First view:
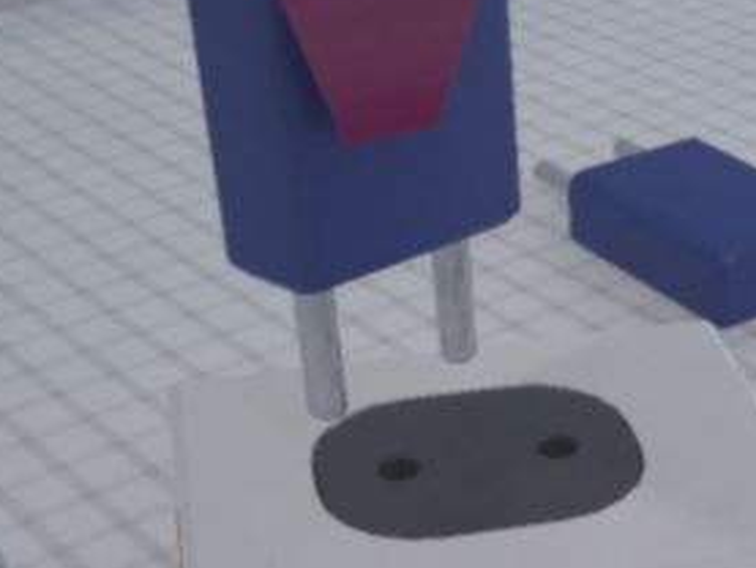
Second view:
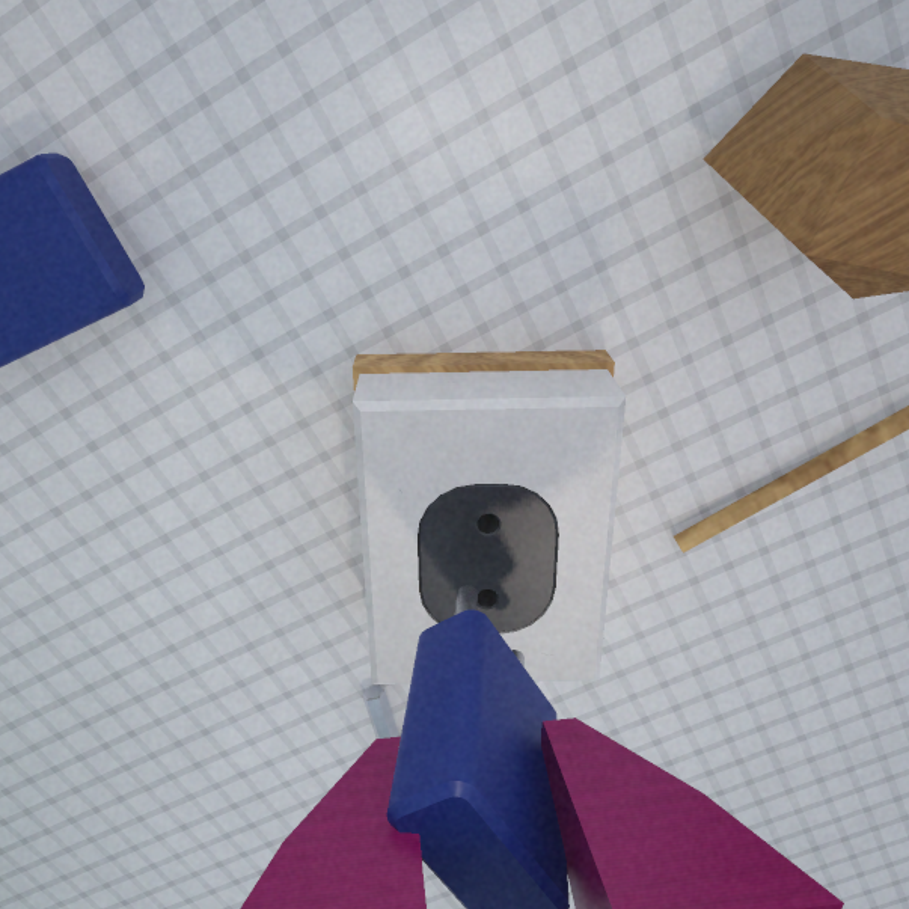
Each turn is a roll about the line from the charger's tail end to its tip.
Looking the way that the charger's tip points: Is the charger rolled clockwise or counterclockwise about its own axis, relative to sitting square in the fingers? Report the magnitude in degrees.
Counterclockwise, 30°
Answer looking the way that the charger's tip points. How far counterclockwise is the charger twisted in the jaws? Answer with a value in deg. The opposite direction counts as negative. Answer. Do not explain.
+30
